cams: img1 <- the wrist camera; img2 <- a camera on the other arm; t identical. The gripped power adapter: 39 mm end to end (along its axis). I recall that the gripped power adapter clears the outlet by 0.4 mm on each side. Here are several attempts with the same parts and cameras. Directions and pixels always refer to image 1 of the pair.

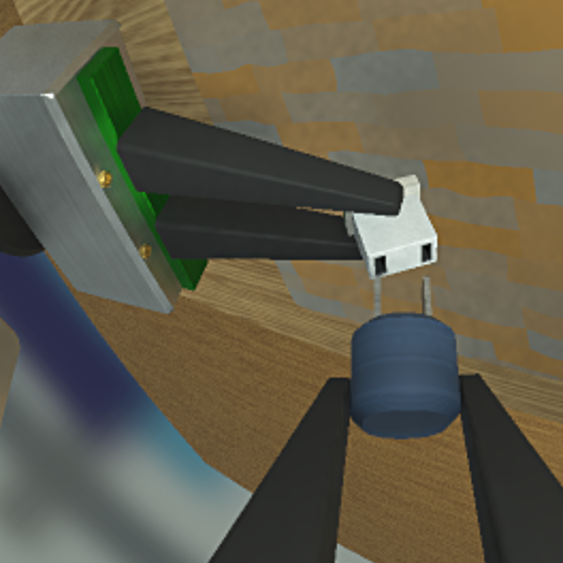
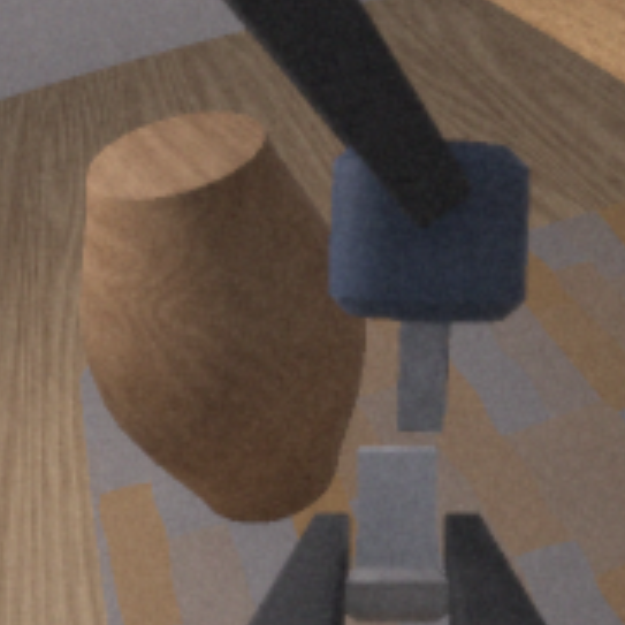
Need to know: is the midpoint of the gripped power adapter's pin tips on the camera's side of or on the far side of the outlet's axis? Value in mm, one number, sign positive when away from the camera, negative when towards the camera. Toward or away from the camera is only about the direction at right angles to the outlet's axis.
3

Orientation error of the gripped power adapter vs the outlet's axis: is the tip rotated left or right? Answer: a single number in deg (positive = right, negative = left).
17

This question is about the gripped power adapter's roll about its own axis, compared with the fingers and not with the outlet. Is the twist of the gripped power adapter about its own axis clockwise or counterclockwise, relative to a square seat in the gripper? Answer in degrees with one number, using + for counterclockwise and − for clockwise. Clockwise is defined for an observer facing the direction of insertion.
-5

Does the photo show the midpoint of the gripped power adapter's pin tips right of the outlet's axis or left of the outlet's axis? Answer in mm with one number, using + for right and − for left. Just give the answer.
-3
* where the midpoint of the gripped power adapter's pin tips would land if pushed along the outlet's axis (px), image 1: (396, 269)

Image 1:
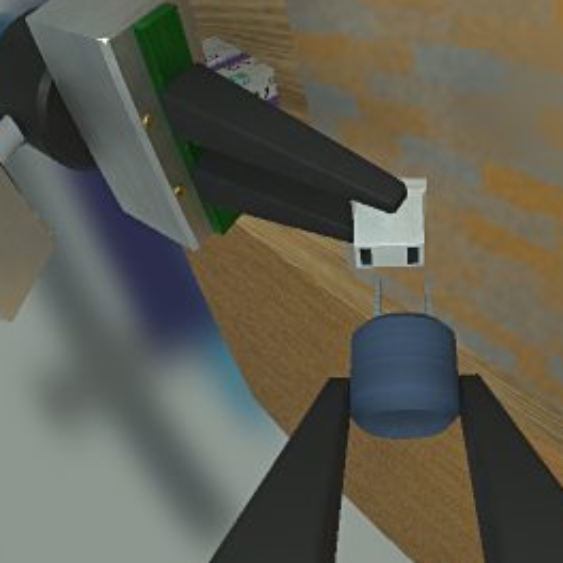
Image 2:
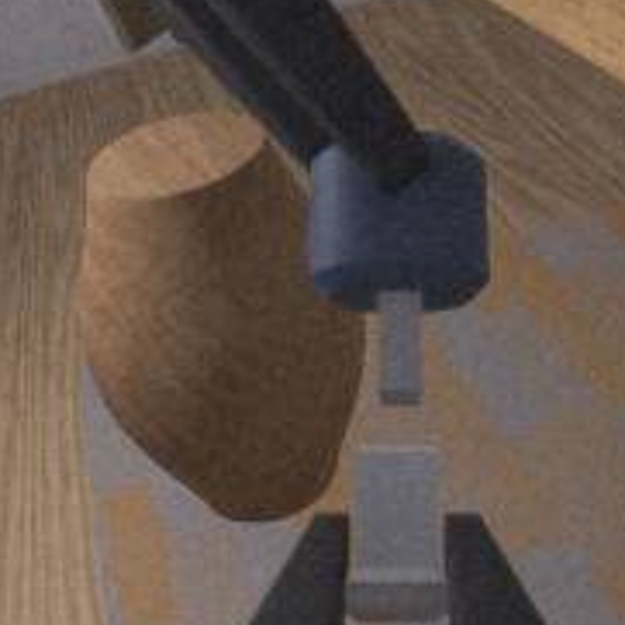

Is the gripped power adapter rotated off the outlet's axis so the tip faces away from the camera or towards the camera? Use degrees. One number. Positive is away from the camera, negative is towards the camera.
0

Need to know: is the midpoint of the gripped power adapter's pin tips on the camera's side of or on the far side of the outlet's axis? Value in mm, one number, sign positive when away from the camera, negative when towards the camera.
0

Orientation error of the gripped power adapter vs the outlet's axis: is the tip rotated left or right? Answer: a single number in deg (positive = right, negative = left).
1

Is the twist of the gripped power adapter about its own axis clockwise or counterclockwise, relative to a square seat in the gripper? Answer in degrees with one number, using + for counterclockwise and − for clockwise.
0

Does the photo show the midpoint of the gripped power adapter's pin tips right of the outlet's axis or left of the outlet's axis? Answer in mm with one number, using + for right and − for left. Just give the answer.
3
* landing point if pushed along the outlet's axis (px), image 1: (401, 257)

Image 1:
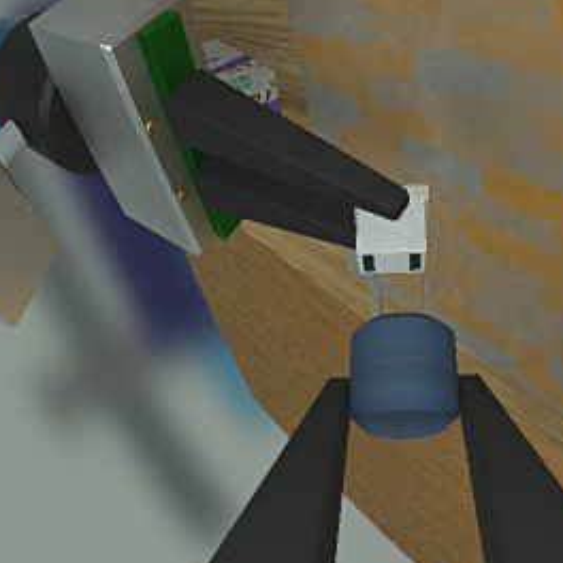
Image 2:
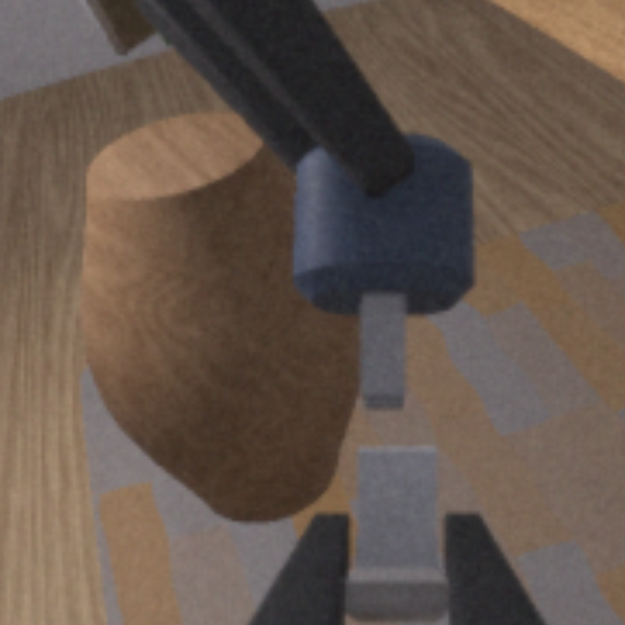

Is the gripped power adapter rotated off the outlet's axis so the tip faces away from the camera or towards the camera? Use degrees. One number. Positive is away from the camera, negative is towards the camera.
0

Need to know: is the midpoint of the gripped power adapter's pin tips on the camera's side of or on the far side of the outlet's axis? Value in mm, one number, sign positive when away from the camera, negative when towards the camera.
-2

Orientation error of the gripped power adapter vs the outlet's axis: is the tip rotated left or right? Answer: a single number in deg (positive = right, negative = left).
0

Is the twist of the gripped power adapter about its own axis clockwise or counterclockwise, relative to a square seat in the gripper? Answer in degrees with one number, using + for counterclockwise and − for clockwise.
0

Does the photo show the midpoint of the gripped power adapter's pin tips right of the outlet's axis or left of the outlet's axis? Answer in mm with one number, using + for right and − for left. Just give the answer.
2
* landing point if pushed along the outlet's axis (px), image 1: (400, 258)

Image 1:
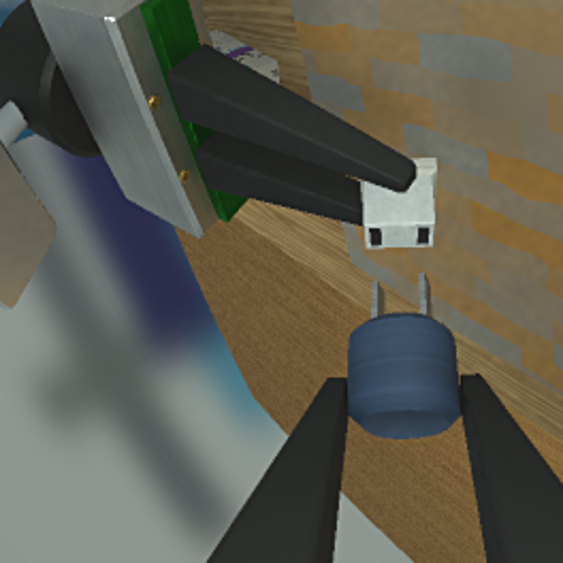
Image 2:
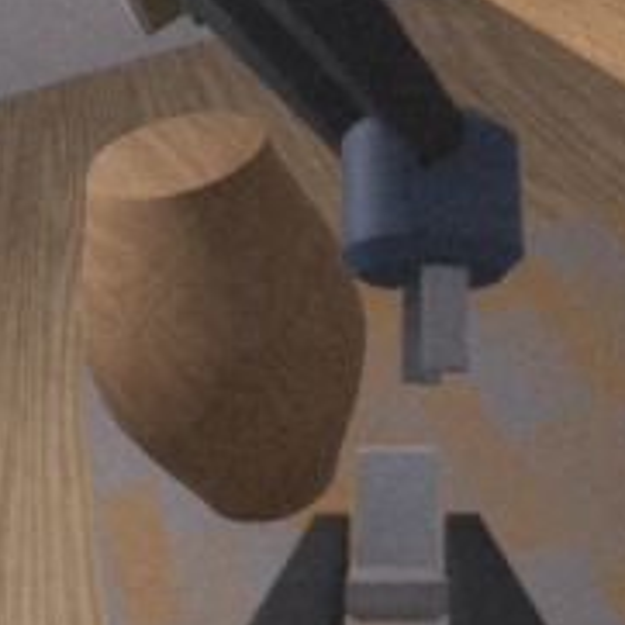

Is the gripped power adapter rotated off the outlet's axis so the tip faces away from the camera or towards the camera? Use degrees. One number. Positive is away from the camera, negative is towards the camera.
0

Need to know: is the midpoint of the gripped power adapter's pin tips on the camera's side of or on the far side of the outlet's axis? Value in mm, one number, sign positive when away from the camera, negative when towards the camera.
5

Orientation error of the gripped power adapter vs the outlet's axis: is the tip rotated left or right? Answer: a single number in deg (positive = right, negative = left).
0

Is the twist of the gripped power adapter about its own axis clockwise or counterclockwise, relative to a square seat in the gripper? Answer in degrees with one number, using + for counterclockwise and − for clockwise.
15

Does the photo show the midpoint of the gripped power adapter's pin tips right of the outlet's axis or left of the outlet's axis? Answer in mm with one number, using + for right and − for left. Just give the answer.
0
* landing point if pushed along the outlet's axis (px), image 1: (400, 247)
